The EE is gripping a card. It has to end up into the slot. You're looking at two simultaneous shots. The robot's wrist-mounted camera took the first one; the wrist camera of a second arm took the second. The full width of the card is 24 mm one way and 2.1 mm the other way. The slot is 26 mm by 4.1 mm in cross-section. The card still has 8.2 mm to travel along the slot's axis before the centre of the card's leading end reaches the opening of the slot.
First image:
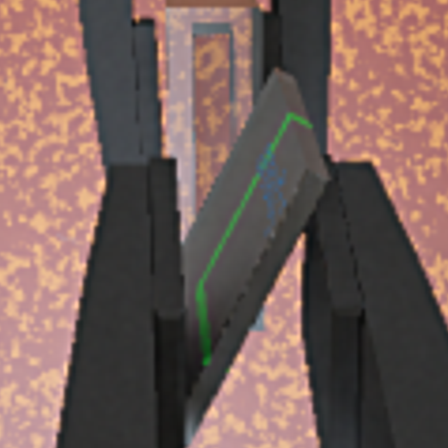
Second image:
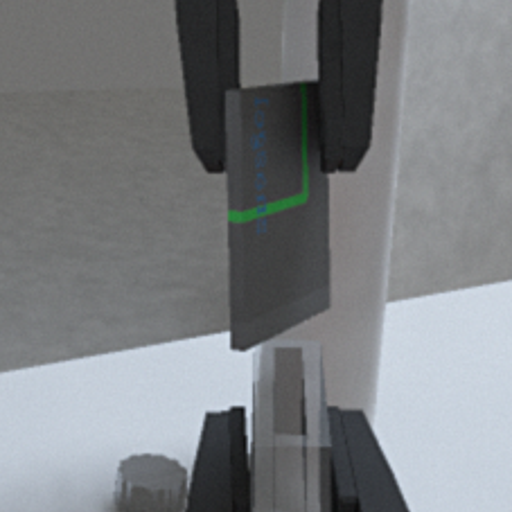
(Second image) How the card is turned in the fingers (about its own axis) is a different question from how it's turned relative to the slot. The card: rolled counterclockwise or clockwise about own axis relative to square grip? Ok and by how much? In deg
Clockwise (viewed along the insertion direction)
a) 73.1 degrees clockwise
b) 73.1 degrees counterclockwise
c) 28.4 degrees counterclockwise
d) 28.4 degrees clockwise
d

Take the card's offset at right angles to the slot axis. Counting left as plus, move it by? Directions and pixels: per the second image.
-0.7 mm

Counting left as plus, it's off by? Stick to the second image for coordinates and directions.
0.7 mm

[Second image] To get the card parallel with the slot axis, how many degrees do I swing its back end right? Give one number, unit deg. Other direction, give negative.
1.3

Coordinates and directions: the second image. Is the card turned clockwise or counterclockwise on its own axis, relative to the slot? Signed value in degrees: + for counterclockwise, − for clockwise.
-28.4

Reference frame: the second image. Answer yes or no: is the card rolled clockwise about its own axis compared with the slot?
Yes

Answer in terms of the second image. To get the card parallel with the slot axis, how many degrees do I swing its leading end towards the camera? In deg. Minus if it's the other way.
-7.3

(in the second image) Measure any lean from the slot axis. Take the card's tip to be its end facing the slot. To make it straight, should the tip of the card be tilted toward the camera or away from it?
The tip should be tilted 7.3° away from the camera.

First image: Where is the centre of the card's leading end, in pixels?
x=225, y=183

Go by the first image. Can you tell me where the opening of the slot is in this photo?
x=215, y=167

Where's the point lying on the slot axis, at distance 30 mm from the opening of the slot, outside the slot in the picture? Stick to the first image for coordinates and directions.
x=225, y=230

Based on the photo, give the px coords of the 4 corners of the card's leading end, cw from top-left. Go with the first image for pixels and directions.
x=274, y=66, x=293, y=76, x=176, y=299, x=157, y=289

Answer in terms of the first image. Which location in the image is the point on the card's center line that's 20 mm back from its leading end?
x=238, y=256

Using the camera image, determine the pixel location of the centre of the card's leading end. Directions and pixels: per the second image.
x=283, y=328

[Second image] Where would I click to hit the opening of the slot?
x=289, y=387

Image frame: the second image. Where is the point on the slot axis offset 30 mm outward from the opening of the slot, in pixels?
x=290, y=166

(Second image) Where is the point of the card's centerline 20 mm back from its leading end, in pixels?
x=281, y=176

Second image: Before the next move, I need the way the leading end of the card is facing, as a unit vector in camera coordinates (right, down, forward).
[0.02, 1.00, 0.04]

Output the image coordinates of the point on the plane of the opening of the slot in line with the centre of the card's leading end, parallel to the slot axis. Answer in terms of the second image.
x=283, y=387

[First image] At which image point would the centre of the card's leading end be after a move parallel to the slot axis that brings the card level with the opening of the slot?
x=222, y=167
